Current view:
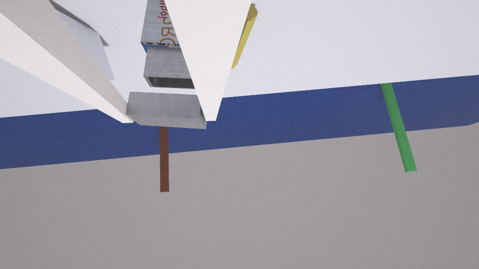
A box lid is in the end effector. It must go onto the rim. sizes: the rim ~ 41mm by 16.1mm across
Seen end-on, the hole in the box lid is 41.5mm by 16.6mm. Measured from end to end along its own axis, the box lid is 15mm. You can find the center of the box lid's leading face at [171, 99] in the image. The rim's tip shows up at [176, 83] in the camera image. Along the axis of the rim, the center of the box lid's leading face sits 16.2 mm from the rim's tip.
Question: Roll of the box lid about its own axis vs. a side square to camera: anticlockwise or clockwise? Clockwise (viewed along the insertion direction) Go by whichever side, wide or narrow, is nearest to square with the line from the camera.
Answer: anticlockwise
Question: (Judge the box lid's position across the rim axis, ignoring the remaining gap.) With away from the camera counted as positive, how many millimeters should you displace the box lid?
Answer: 7 mm
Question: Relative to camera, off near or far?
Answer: Near
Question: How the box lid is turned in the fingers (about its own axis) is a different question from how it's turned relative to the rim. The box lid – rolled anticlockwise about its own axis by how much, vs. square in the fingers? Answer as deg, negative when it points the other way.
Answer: 5
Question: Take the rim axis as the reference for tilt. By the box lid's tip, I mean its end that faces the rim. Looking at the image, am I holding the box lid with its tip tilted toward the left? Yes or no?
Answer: No
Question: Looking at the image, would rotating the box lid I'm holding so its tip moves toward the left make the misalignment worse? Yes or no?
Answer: No
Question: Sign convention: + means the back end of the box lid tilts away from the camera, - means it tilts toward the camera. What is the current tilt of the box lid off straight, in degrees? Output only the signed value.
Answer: +2
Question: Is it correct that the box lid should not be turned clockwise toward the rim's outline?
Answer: No
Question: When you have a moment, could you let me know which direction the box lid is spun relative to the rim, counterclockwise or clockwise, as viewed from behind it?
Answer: Counterclockwise
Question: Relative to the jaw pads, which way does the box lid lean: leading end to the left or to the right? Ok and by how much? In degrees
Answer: 7 degrees right
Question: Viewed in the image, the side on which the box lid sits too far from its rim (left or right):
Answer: Left
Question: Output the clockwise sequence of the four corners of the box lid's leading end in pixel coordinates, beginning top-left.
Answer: [130, 91], [202, 94], [208, 107], [144, 104]
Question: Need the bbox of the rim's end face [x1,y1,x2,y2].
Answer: [143, 75, 206, 89]
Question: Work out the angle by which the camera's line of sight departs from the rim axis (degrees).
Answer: 63
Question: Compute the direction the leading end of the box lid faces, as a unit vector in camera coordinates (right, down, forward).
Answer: [0.09, -0.96, 0.26]
